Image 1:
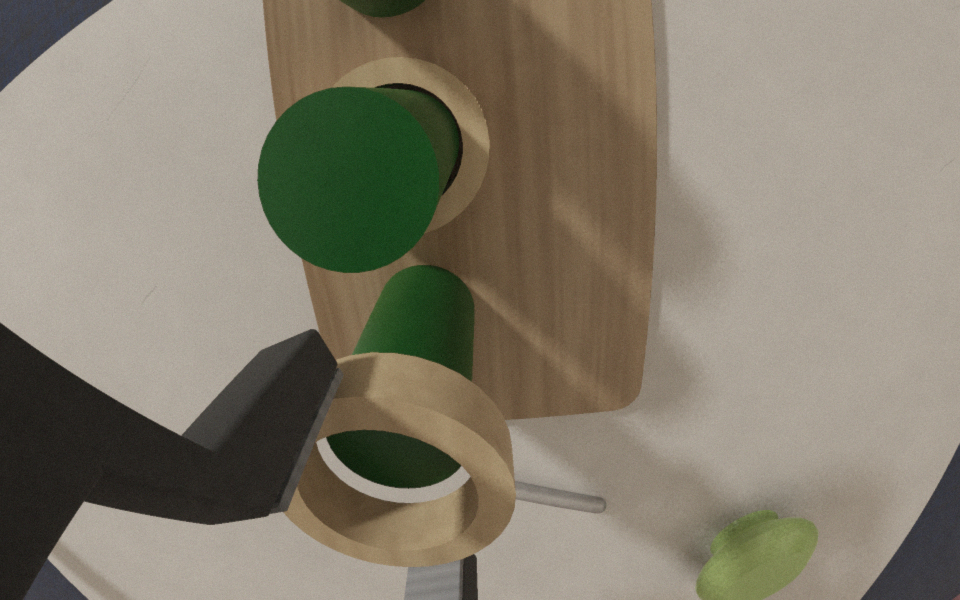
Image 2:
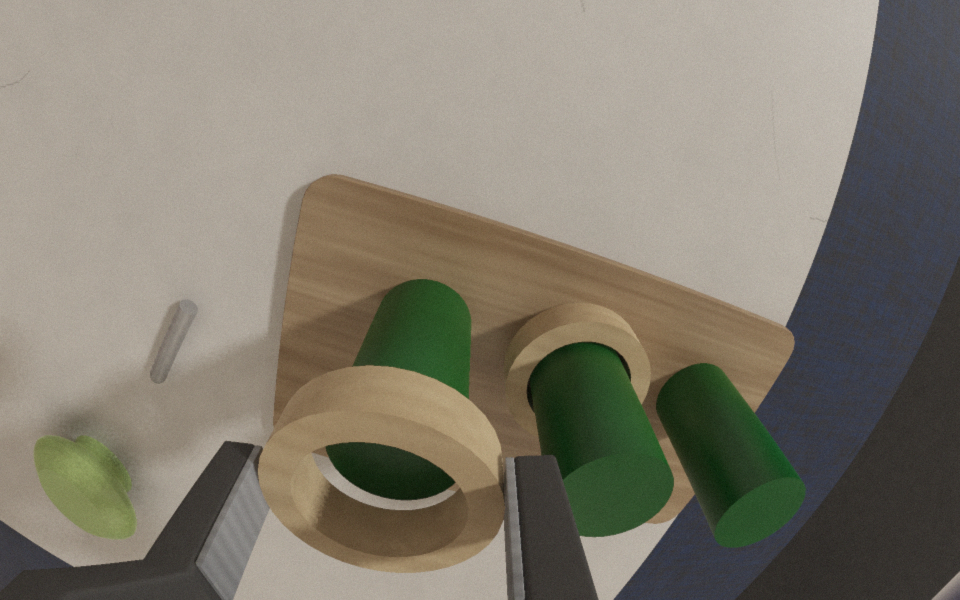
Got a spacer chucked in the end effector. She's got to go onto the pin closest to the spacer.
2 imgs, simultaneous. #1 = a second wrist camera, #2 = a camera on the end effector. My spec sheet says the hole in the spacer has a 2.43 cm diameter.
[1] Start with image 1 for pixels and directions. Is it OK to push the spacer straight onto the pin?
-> Yes. It's lined up and straight, so guide it straight on.

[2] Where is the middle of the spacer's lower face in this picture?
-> [395, 449]

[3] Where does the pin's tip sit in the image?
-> [395, 439]

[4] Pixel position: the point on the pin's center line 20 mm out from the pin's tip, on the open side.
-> [371, 551]

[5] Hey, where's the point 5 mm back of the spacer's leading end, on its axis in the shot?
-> [390, 474]

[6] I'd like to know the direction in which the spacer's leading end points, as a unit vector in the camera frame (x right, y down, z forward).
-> [0.00, -0.42, 0.91]

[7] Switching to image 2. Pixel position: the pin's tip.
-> [394, 453]

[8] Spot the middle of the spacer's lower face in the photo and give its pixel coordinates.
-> [388, 458]

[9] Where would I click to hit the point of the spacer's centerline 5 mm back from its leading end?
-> [382, 483]

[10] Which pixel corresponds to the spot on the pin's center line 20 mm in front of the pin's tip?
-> [371, 562]

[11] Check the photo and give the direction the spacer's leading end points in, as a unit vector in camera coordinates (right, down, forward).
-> [0.00, -0.42, 0.91]

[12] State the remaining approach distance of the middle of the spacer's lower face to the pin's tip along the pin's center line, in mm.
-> 1.4 mm

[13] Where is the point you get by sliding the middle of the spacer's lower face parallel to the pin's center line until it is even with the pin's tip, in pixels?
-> [389, 452]

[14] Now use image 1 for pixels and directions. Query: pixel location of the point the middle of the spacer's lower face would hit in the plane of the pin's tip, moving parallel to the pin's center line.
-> [396, 443]
